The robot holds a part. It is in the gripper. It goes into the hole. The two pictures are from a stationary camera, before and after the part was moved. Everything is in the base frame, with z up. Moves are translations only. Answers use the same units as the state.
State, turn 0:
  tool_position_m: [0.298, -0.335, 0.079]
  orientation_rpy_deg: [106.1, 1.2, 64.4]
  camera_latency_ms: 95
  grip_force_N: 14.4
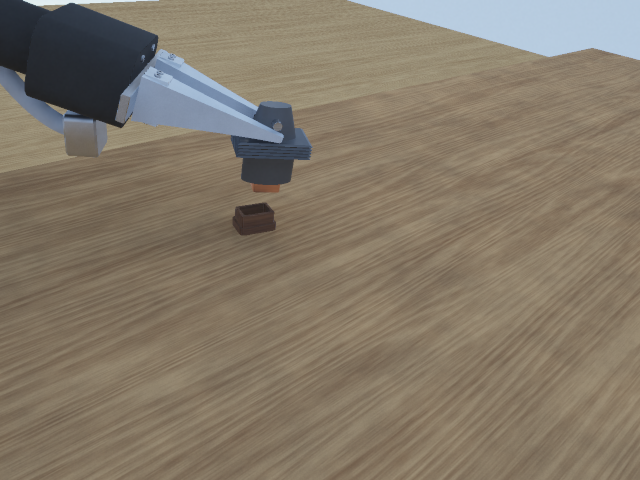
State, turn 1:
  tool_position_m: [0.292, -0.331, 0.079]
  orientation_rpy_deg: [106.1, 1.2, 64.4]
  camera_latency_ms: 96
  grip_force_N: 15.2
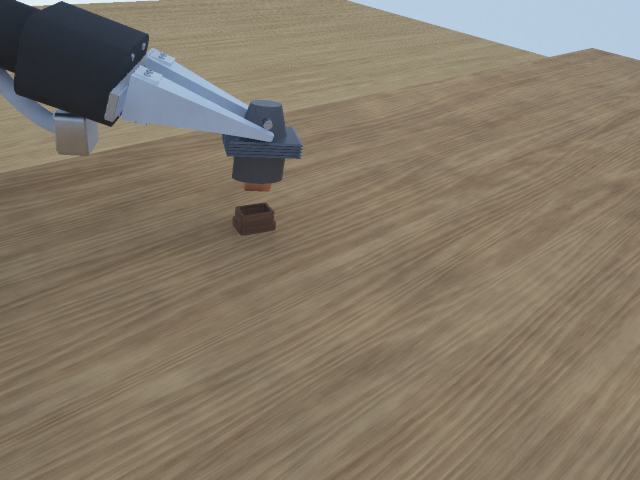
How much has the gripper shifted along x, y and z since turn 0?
[-0.006, 0.004, 0.000]
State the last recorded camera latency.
96 ms
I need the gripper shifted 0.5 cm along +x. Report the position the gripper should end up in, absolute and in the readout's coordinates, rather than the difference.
[0.297, -0.331, 0.079]
